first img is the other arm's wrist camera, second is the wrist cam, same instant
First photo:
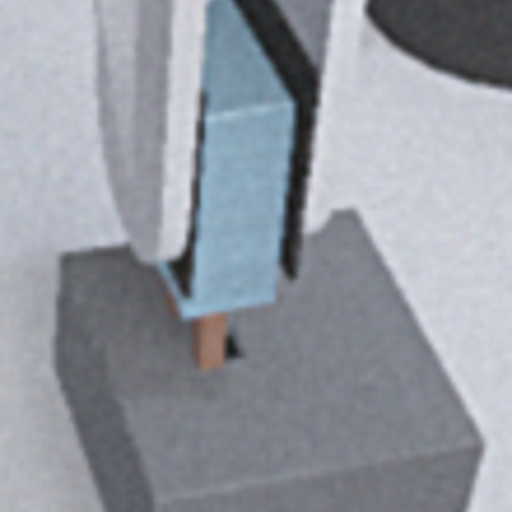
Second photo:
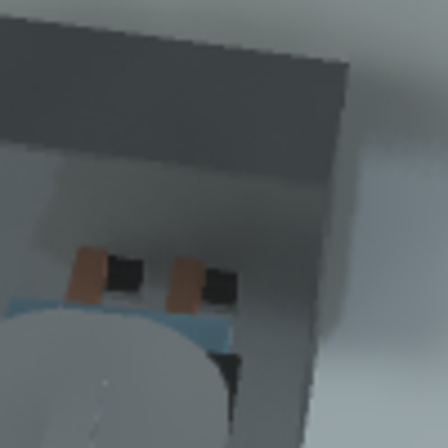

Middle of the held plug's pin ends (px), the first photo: (193, 332)
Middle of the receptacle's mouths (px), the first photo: (206, 316)
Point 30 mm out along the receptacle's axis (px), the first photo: (234, 92)
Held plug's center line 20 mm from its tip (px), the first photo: (204, 185)
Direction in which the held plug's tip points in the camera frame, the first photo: [0.03, 0.76, 0.64]
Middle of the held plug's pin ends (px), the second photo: (141, 264)
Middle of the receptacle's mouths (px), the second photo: (166, 284)
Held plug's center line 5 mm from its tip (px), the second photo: (132, 301)
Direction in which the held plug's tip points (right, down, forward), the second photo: [0.03, -0.65, 0.76]
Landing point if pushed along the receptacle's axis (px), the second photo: (142, 262)
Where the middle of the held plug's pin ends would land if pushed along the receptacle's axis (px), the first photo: (193, 334)

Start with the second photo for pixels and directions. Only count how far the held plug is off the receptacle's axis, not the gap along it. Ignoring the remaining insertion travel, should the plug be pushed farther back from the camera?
Yes.
